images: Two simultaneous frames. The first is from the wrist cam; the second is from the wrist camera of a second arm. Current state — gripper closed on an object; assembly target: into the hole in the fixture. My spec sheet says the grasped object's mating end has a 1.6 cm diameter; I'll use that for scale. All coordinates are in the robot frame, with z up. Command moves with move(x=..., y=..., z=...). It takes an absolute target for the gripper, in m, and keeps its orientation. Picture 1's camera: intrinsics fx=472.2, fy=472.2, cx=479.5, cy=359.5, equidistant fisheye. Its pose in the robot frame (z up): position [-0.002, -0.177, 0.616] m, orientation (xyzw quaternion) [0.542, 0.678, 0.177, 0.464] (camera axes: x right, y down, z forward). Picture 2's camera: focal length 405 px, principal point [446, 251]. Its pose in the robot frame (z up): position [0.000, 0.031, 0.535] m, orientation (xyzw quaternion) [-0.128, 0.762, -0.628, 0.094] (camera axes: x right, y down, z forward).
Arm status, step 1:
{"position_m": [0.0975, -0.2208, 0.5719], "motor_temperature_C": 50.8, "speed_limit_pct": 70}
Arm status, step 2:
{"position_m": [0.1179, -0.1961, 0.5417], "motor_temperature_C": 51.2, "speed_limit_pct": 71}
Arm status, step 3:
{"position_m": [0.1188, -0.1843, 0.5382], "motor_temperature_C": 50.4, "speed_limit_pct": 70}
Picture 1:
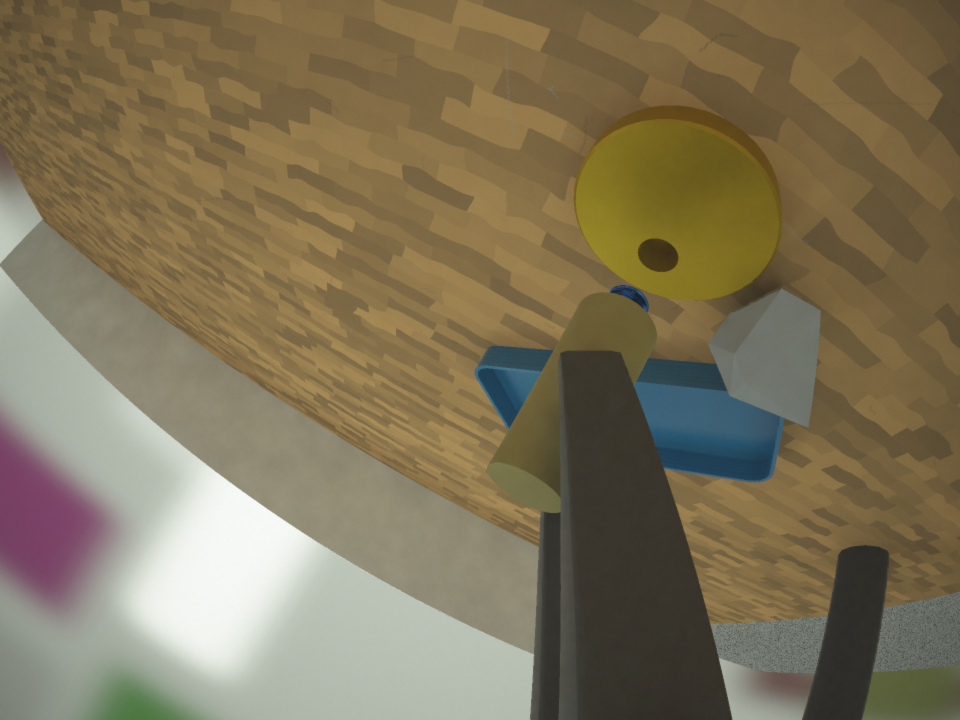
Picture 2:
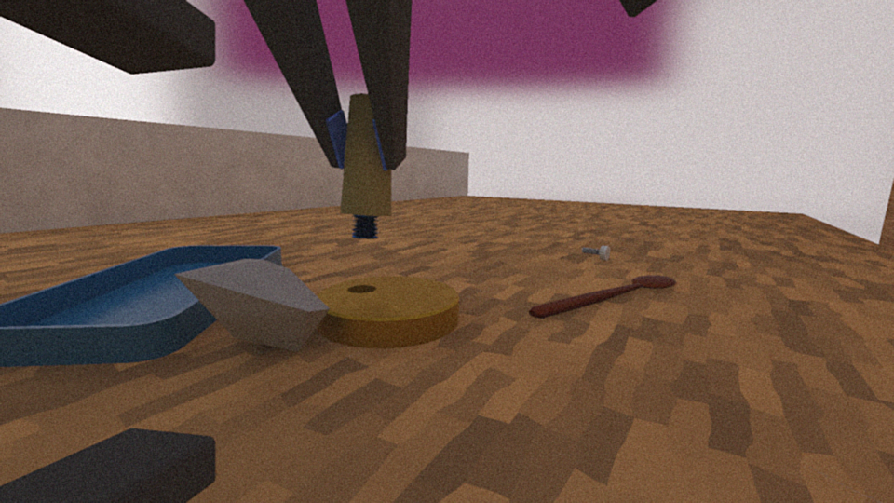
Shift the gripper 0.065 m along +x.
move(x=0.1838, y=-0.1843, z=0.5382)
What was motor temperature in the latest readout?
50.4 C
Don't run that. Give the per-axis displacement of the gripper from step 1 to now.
[0.0213, 0.0365, -0.0337]
